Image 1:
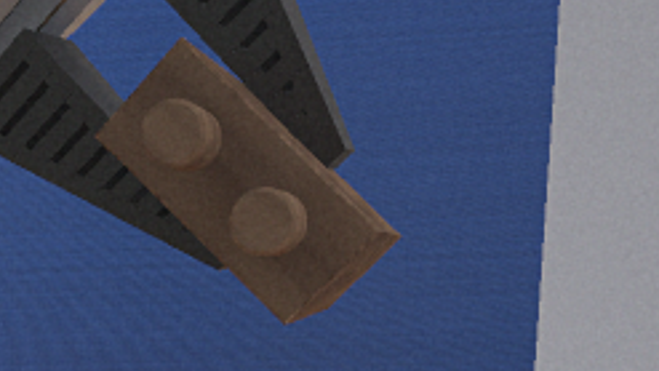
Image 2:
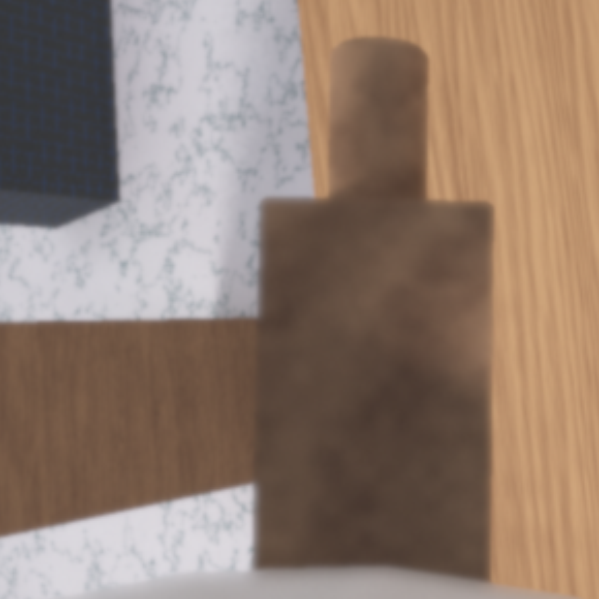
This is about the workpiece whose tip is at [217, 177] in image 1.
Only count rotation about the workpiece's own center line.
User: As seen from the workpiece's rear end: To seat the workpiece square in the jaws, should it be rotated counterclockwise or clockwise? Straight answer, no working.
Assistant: Counterclockwise
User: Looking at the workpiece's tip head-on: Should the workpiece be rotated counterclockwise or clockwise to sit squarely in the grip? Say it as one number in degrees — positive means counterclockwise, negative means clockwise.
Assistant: -3
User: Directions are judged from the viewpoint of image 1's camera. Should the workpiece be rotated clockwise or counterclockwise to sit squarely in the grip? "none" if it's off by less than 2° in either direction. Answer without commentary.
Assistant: Clockwise
